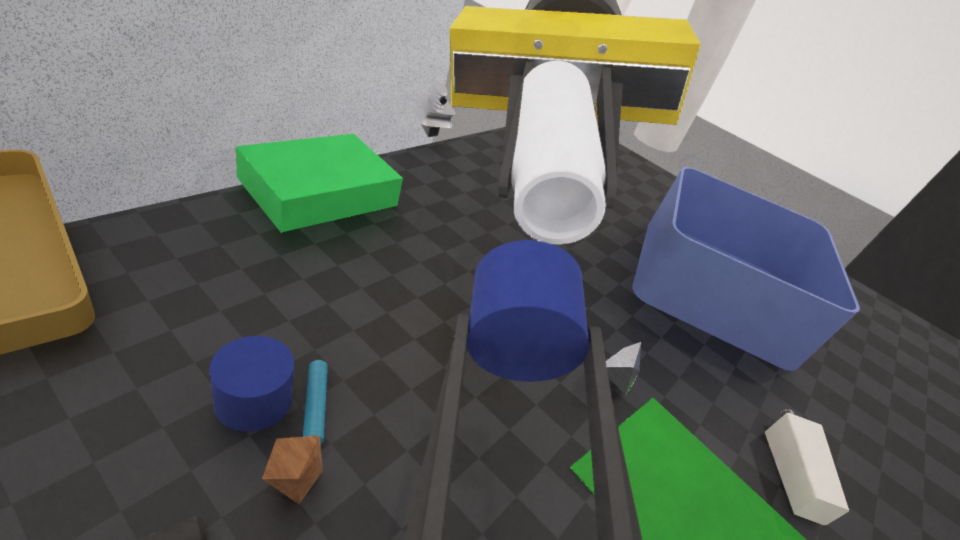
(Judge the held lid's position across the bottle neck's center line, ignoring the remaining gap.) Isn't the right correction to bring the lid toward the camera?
Yes
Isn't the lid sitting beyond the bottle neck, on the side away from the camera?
Yes
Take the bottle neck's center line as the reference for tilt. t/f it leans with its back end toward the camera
false
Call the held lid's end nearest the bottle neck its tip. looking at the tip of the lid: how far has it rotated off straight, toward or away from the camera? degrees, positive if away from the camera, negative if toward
-3°
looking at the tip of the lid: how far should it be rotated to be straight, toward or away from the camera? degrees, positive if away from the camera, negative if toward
+3°
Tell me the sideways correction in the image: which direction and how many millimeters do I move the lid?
Right, 11 mm
